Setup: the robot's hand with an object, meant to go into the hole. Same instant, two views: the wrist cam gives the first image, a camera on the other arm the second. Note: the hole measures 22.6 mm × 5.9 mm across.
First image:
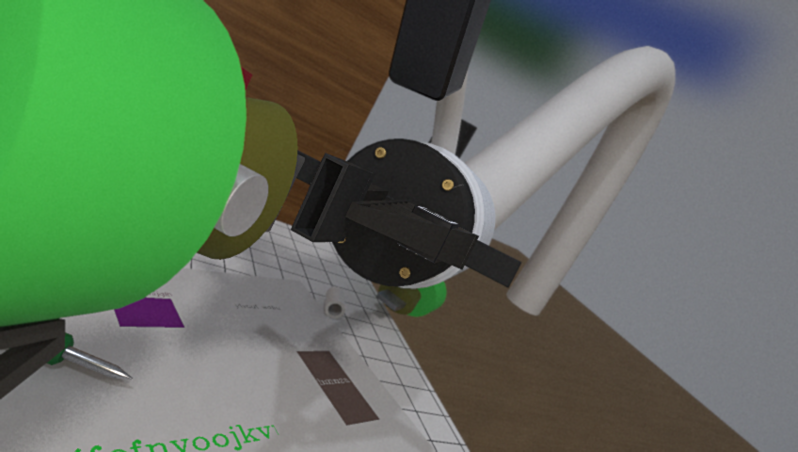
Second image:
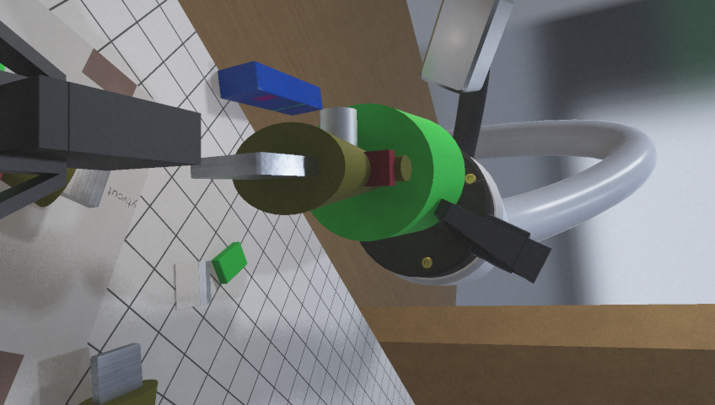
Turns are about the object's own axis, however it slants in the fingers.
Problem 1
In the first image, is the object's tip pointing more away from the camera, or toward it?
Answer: Away
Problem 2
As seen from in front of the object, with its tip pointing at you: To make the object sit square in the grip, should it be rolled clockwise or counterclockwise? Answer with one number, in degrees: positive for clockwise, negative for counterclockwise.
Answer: 25.6
